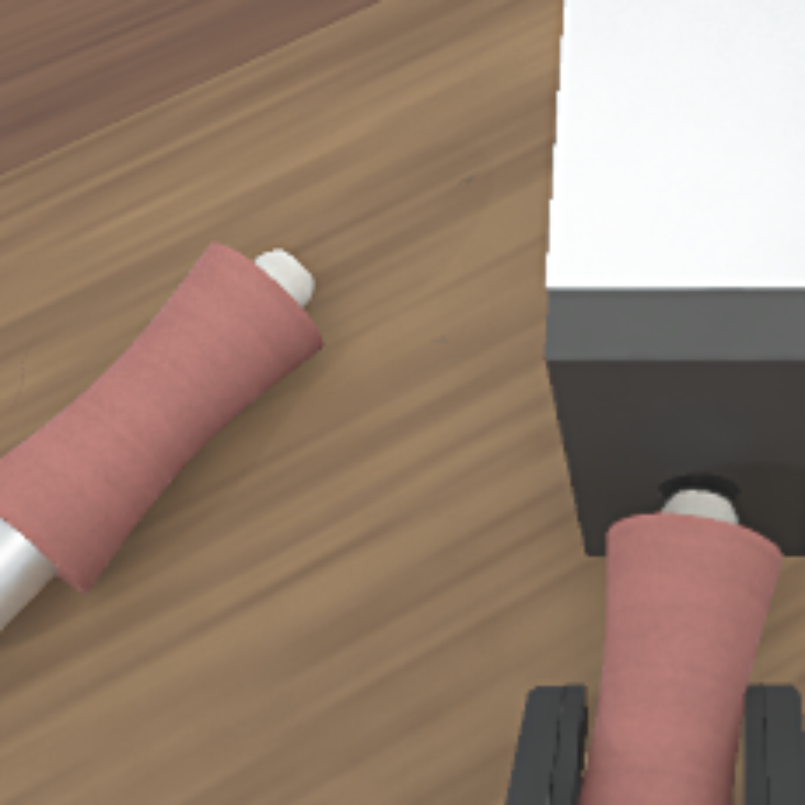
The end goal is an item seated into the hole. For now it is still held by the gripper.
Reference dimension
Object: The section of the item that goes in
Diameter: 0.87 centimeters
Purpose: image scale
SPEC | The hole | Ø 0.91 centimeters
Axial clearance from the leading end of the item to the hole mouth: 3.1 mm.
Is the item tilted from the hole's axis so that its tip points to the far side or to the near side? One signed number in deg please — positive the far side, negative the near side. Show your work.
If it were straight, the item would be seen about 66° from end-on
It's seen about 67° from end-on
Its back end leans 67 - 66 = 1° to the far side, so its tip points to the near side
=> -1
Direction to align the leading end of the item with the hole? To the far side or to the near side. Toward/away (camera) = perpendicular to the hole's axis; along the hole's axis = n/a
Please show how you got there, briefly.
Tip at (701, 503), hole at (699, 491)
Gap along the axis ≈ 3.1 mm
Pushed straight in, it lands at (701, 478)
Its miss has a component of 13.5 px to the near side
Scale that way ≈ 3.67 px/mm
Offset = 13.5 / 3.67 = 3.7 mm
=> far side
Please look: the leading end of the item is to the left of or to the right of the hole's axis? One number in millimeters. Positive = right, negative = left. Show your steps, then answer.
Tip at (701, 503), hole at (699, 491)
Gap along the axis ≈ 3.1 mm
Pushed straight in, it lands at (701, 478)
Its miss has a component of 2.8 px right
Scale that way ≈ 8.69 px/mm
Offset = 2.8 / 8.69 = 0.3 mm
=> 0.3
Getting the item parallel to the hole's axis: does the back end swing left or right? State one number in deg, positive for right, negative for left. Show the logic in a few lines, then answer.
Tip at (701, 503)
30 mm back along its center line: (661, 767)
If it were straight, that would be at (699, 768)
The difference has a component of 38.0 px left
At about 9.6 px/mm, that's 38.0 / 9.6 = 4.0 mm
Its back end leans asin(4.0 / 30) = 8° that way, so its tip points right
=> 8
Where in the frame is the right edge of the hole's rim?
(738, 491)
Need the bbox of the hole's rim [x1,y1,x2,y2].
[660, 475, 737, 507]
